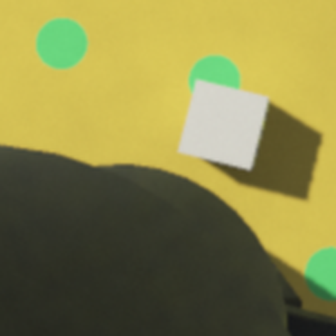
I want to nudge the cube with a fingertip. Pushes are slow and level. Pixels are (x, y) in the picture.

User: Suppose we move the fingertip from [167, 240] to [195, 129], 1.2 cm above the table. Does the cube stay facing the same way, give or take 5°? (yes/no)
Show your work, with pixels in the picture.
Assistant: In the picture, it goes mostly up.
The center of mass is at [226, 125].
The push's line passes left of the center of mass.
Pushing up, left of the center of mass, turns it clockwise.
Answer: no
